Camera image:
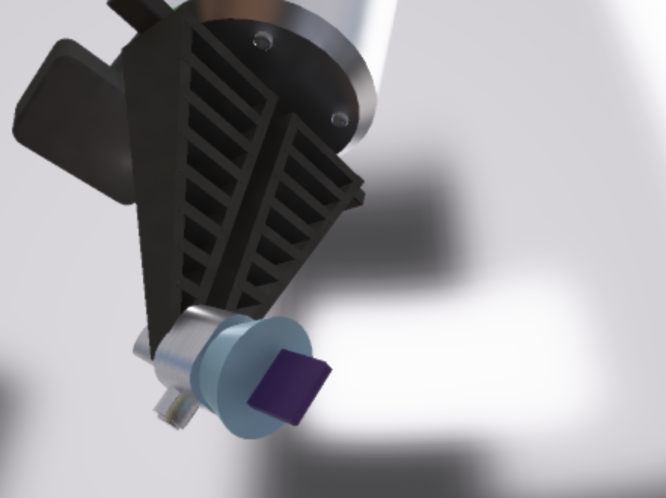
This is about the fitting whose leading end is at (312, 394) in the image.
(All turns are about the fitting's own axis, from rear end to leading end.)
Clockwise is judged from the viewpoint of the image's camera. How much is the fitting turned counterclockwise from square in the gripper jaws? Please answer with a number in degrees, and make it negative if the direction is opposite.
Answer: -11

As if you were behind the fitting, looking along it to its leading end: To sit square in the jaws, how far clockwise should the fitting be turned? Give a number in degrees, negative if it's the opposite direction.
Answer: 11

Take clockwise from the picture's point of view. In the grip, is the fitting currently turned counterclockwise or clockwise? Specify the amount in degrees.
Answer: clockwise, 11°

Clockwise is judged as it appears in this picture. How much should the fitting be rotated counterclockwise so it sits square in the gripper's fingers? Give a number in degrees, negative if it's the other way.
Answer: 11
